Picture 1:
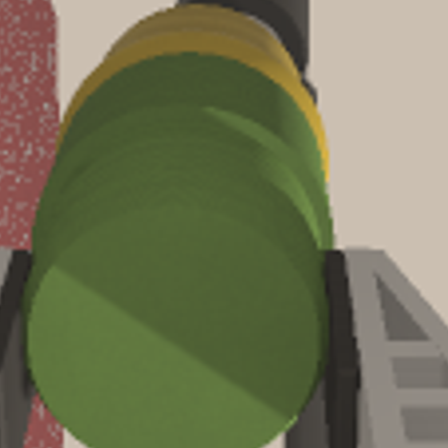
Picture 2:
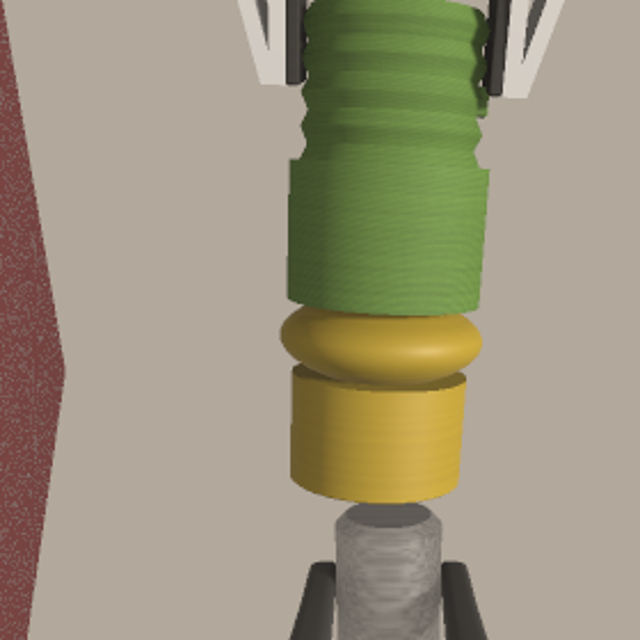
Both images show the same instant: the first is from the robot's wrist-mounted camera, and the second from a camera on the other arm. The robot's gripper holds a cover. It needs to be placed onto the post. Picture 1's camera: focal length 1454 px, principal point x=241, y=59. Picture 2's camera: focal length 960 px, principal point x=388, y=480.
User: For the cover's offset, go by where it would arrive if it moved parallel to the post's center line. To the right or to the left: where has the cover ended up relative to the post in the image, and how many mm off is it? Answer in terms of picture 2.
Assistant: To the left, 2.7 mm
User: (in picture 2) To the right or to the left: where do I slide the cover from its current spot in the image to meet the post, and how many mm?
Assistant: To the right, 2.7 mm
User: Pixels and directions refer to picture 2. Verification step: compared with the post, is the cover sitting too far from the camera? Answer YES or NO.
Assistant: YES
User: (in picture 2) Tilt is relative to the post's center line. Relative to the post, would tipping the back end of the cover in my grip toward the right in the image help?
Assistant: No
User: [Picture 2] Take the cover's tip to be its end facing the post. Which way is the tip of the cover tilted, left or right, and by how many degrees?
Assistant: Left, 3 degrees
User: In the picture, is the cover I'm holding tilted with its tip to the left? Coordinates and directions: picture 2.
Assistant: Yes
